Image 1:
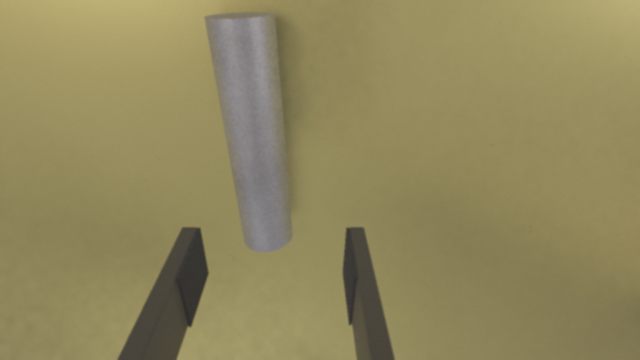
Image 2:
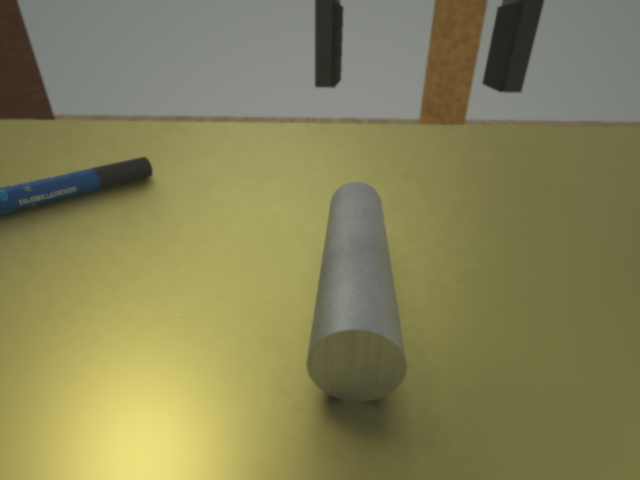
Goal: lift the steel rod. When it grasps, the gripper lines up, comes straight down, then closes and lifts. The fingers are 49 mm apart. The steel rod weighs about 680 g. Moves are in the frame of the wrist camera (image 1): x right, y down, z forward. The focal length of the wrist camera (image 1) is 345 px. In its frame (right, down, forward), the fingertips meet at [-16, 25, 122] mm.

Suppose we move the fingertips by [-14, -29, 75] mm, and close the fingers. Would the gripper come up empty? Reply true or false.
false
